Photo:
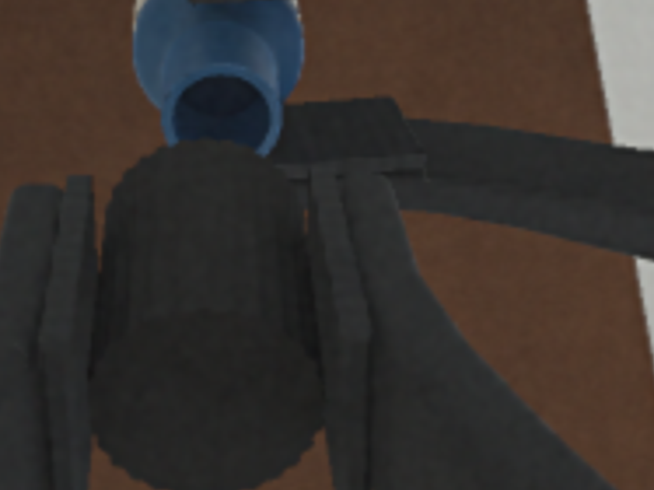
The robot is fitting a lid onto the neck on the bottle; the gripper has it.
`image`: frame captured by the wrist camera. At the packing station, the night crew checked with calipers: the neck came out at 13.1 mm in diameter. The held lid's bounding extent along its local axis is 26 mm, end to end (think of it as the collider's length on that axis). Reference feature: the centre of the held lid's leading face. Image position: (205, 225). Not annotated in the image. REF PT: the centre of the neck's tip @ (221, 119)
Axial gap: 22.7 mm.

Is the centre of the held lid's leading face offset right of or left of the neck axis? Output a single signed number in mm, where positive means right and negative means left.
-2.0
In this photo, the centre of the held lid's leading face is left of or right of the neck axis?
left
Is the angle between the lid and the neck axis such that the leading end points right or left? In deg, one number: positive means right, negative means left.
1
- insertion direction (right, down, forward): [-0.02, -0.41, 0.91]
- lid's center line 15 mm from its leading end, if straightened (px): (206, 314)
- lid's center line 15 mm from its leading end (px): (205, 322)
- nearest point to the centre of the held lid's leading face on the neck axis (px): (226, 224)
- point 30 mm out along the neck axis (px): (228, 265)
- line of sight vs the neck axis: 26°
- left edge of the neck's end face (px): (161, 121)
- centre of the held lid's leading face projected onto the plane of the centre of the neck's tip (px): (203, 120)
